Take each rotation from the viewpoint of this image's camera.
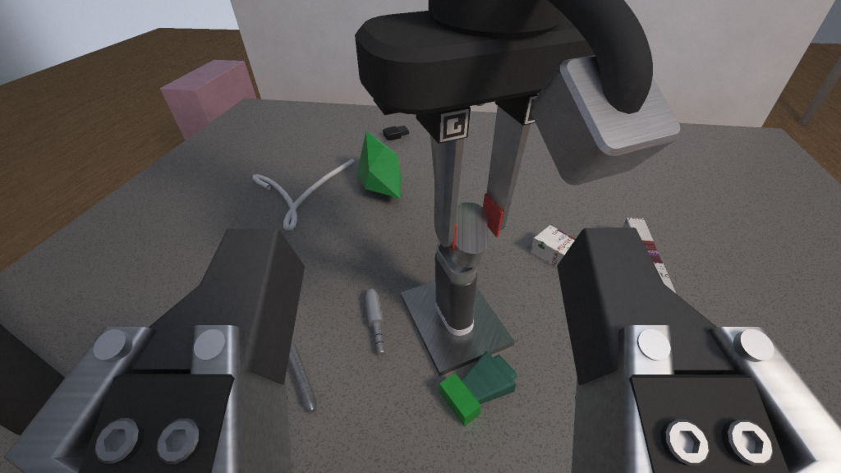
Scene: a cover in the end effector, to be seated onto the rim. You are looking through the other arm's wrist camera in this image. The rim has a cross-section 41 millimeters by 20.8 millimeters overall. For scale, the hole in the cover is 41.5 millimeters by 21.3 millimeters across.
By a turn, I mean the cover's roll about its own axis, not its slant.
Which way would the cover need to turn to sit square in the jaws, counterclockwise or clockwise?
counterclockwise
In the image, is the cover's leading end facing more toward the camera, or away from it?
away
